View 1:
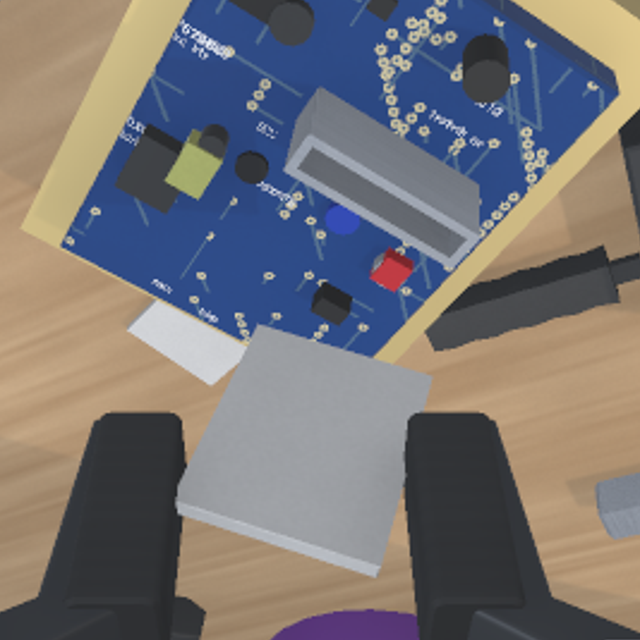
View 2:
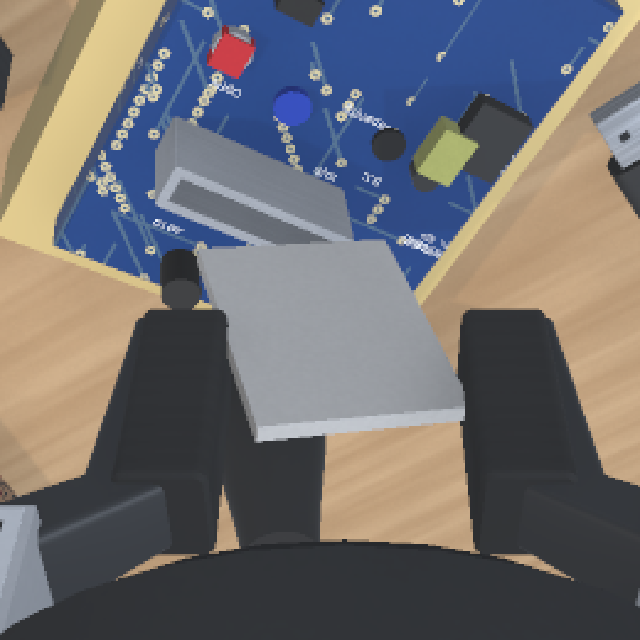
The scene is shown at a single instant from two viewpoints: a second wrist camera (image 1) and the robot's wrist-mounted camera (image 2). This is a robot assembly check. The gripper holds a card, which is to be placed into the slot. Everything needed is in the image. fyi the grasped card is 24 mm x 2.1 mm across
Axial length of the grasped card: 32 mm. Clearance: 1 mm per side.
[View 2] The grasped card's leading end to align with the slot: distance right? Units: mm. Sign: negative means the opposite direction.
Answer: -4.2

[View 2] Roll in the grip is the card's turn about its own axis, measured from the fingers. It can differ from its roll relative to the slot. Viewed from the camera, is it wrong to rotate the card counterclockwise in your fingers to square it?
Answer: No

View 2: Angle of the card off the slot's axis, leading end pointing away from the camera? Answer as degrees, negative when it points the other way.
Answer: -1

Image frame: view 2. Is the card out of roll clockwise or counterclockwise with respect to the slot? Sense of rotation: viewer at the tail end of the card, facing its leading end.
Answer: counterclockwise

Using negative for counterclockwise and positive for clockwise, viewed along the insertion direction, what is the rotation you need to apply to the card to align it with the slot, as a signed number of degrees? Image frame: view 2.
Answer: +23°

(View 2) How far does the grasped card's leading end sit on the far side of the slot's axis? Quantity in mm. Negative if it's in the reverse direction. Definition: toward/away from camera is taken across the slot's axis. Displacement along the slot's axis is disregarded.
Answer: -9.9
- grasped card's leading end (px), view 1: (343, 354)
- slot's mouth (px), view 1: (383, 204)
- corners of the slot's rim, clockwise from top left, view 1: (312, 146), (467, 239), (449, 258), (296, 168)
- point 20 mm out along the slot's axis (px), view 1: (374, 291)
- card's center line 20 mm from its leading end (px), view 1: (302, 461)
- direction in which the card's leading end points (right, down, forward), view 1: [0.28, -0.65, 0.71]
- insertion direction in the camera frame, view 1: [0.12, -0.68, 0.73]
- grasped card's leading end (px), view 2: (292, 249)
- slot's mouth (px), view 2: (257, 223)
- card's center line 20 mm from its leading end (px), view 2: (336, 352)
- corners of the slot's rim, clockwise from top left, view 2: (181, 178), (342, 245), (328, 265), (168, 200)
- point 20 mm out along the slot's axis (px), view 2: (267, 311)
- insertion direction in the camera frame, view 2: [-0.12, -0.66, 0.74]
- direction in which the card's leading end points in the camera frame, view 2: [-0.28, -0.65, 0.71]
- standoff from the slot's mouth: 20.9 mm
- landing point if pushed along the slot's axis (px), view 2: (279, 160)
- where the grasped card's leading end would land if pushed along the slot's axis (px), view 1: (355, 261)

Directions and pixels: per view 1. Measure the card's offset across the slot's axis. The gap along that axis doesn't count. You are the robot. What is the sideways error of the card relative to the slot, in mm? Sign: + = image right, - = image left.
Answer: -3.0 mm
